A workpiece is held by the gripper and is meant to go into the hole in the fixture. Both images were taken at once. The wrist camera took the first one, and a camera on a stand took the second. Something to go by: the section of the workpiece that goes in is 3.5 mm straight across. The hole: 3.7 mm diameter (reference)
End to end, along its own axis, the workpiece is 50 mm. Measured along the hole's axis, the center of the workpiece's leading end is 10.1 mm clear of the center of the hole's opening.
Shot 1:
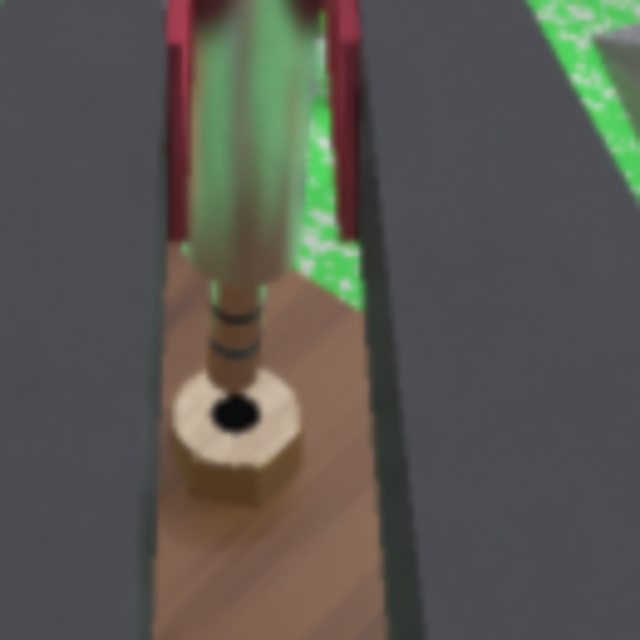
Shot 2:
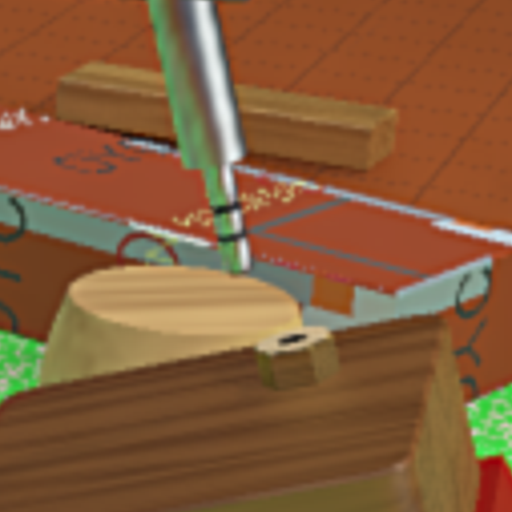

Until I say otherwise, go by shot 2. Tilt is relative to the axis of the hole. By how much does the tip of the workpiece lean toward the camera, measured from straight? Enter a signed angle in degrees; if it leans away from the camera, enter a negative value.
-2.2°
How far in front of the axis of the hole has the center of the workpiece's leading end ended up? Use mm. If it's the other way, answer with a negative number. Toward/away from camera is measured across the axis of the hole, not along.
+2.2
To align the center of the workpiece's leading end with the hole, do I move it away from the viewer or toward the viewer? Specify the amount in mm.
away, 2.2 mm
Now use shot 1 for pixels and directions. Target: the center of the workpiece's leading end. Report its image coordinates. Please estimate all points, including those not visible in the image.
x=232, y=378
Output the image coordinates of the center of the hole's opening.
x=235, y=414
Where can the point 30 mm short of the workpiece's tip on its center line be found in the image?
x=253, y=68
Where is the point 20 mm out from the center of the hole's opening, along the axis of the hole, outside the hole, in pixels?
x=235, y=226
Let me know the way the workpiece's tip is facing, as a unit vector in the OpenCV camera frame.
[-0.03, 0.70, 0.71]
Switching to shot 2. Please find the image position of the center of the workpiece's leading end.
x=239, y=271
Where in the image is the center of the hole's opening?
x=292, y=339
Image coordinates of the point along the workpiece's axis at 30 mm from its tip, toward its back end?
x=186, y=25
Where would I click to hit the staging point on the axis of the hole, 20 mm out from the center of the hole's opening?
x=254, y=178
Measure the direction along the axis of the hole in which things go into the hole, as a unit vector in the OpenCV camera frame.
[0.25, 0.93, 0.29]
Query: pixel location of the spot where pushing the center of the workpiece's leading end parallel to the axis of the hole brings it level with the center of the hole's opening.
x=259, y=352
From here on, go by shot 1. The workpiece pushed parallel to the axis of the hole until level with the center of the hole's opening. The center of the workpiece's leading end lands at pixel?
x=232, y=469
